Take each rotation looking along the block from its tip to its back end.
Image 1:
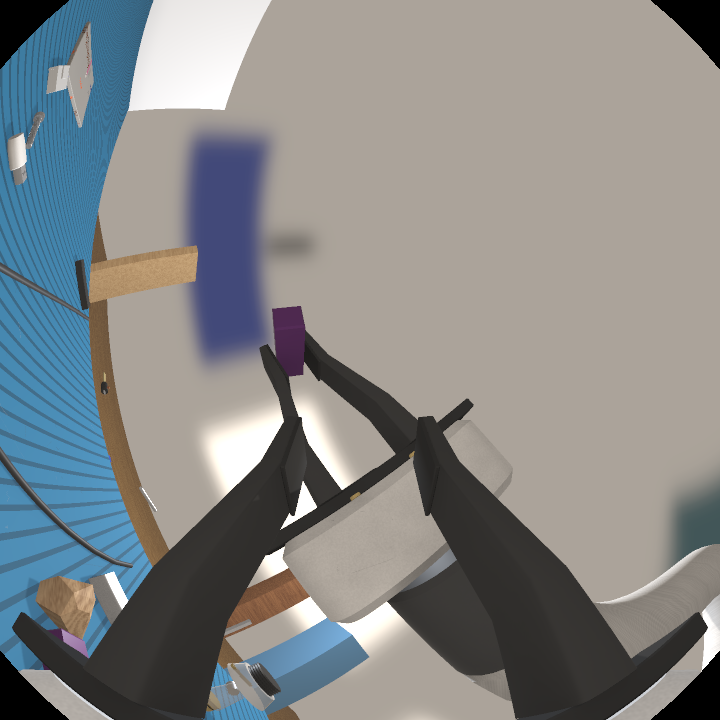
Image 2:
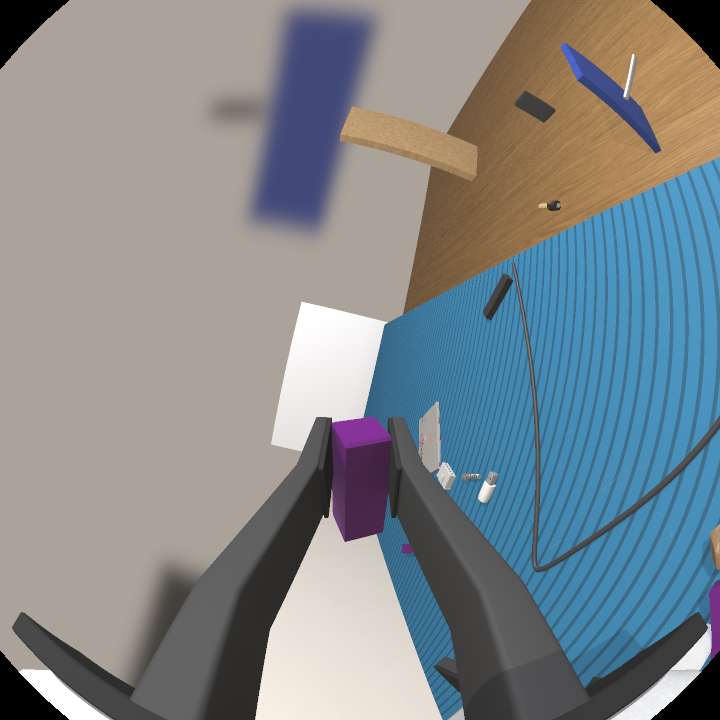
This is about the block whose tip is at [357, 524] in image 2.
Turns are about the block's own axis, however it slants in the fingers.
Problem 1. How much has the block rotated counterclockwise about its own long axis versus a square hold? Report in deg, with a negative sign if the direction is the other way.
-20.6
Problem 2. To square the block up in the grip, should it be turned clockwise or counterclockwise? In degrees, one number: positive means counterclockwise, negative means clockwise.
20.6
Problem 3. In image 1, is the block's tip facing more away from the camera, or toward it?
toward
